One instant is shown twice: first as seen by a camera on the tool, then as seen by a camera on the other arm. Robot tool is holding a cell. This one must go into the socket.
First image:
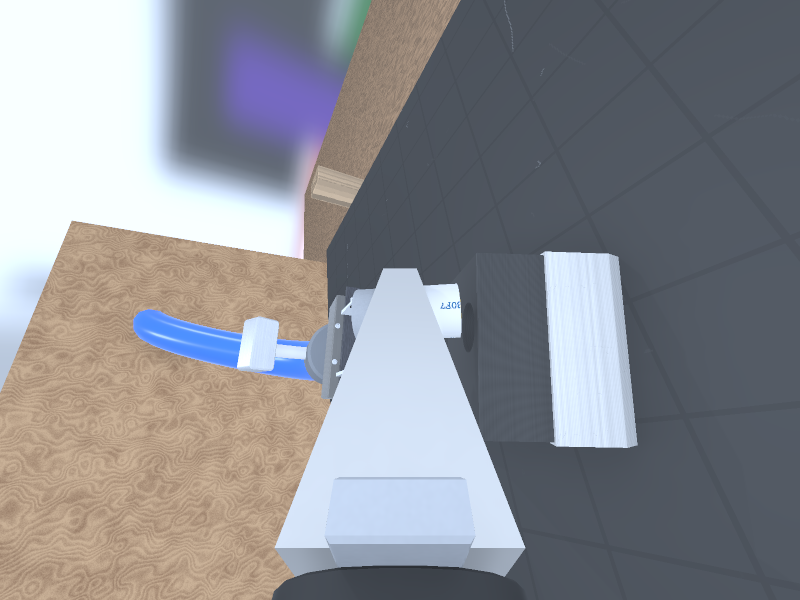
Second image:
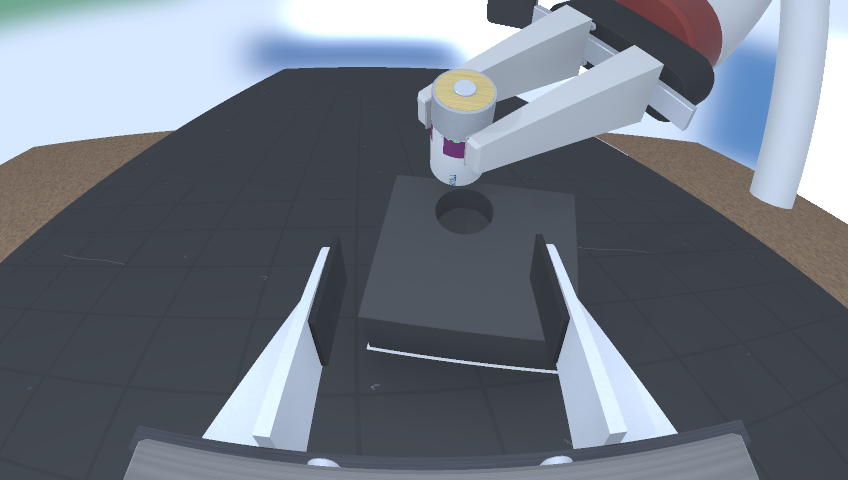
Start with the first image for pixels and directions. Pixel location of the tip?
(459, 310)
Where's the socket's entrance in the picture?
(467, 327)
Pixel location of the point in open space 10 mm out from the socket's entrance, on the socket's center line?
(449, 326)
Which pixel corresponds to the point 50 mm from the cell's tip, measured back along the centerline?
(357, 315)
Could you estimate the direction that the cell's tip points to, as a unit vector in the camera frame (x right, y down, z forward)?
[0.99, -0.06, -0.11]
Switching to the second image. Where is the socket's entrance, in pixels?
(464, 210)
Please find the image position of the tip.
(457, 163)
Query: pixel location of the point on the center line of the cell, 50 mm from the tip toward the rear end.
(464, 89)
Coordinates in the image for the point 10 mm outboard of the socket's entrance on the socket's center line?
(465, 196)
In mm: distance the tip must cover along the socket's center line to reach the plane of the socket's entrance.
9 mm
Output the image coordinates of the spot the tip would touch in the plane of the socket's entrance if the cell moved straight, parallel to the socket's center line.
(456, 177)
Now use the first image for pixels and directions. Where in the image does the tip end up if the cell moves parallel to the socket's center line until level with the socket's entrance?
(478, 311)
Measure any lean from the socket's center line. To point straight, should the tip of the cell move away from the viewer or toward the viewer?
away
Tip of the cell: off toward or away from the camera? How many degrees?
Toward, 8.1°
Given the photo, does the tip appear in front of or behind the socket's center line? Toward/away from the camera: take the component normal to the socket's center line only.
In front
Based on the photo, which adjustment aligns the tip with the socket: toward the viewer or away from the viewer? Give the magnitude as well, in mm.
Away, 20 mm
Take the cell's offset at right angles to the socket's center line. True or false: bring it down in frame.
True
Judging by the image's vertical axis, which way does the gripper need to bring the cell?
Down
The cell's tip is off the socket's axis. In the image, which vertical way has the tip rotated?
Up
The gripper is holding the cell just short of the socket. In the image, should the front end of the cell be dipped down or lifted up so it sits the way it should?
down
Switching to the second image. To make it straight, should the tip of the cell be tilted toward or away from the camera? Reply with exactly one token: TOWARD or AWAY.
TOWARD
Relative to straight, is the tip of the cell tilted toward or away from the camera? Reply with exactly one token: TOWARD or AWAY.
AWAY
